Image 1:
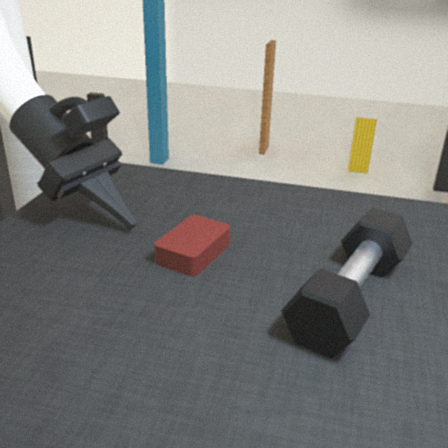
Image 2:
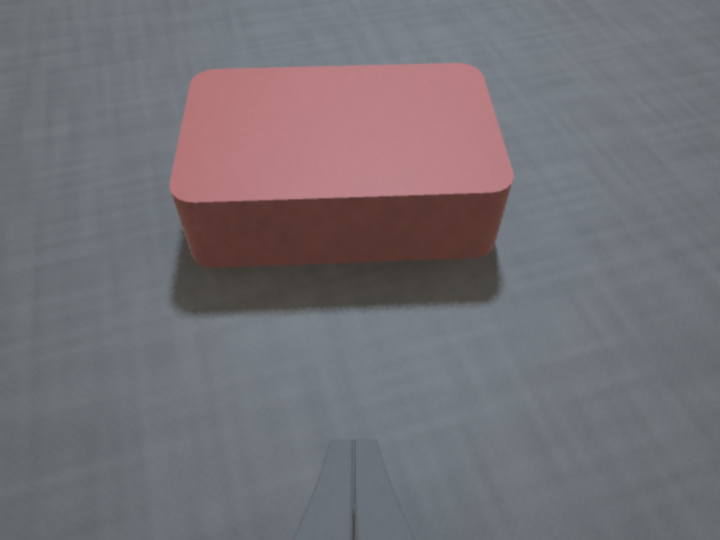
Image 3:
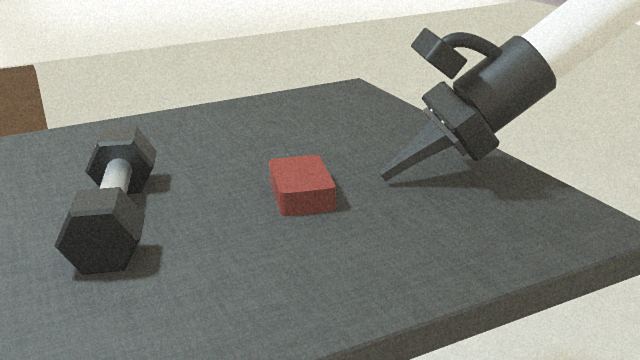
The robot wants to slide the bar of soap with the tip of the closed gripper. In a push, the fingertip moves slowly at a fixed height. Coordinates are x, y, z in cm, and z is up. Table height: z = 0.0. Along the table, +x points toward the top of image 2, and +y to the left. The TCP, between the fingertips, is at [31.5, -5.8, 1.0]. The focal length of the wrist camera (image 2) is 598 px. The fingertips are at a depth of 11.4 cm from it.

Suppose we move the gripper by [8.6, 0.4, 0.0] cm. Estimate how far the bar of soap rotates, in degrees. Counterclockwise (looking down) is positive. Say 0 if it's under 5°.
0
